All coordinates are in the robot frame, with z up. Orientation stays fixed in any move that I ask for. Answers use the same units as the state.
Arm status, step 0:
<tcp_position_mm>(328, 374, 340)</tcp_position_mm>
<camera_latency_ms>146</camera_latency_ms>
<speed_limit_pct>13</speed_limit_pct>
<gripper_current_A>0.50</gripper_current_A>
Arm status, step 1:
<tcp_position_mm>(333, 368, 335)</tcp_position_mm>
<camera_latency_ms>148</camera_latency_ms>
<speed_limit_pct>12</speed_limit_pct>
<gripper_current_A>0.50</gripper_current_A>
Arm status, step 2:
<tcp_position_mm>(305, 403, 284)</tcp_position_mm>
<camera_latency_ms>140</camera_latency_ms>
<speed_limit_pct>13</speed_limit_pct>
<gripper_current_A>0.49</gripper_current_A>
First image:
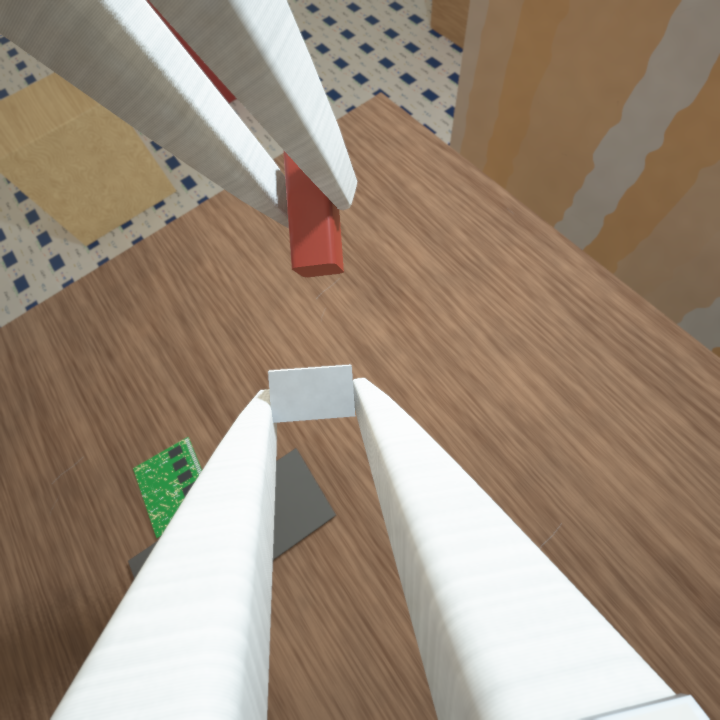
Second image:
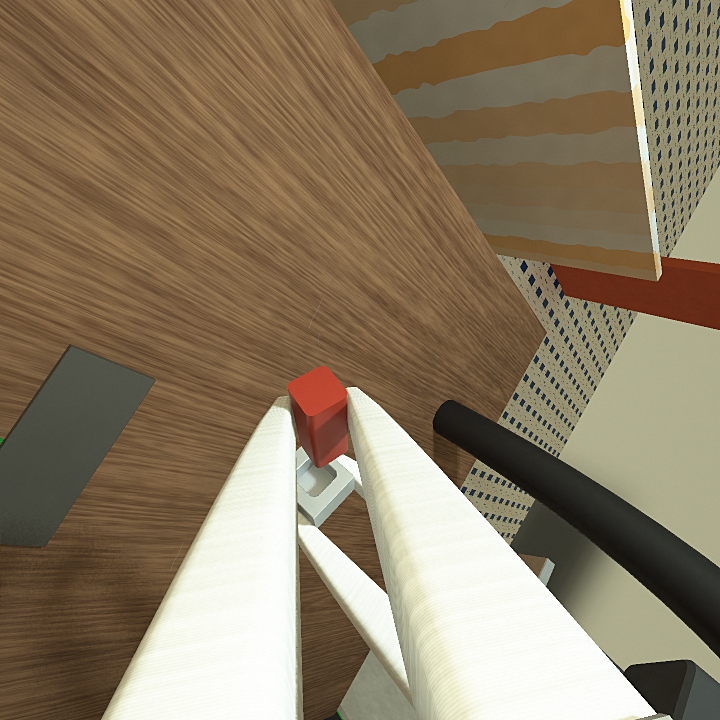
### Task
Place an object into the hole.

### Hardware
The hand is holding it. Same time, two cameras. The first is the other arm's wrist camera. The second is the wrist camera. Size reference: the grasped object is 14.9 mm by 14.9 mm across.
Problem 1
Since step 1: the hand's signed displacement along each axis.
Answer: (-28, 35, -51)
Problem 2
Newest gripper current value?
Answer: 0.49 A
